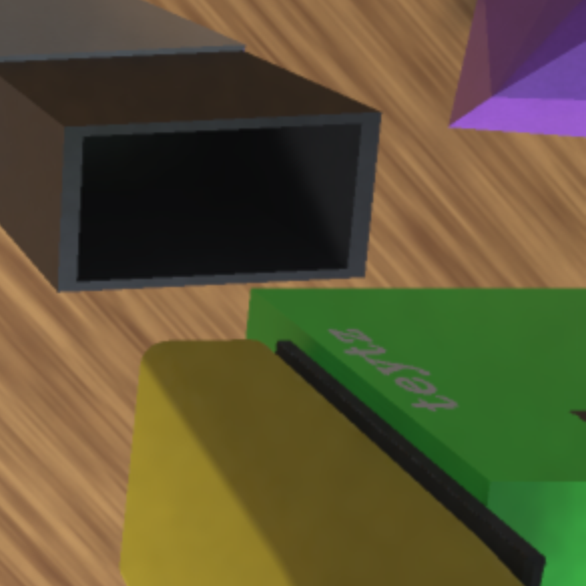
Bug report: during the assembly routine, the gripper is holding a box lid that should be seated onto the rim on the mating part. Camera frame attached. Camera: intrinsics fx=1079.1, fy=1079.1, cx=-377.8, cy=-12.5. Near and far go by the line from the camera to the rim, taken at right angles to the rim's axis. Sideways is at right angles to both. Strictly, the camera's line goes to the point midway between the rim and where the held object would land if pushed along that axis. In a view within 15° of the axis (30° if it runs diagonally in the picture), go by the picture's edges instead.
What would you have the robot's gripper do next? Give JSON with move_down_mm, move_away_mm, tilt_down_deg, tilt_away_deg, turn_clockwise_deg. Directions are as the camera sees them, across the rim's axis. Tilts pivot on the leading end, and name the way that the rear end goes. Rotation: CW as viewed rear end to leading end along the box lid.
{"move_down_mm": -2.0, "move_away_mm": -5.8, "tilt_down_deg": 0, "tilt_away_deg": 2, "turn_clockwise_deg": -2}
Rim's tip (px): (217, 203)
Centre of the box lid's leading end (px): (475, 422)
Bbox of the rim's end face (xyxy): [57, 111, 382, 292]
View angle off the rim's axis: 37°
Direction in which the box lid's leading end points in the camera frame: [0.02, -0.17, 0.98]
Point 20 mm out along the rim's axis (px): (350, 298)
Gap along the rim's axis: 30 mm
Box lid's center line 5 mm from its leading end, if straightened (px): (530, 464)
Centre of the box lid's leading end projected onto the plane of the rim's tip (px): (245, 249)
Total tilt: 2°
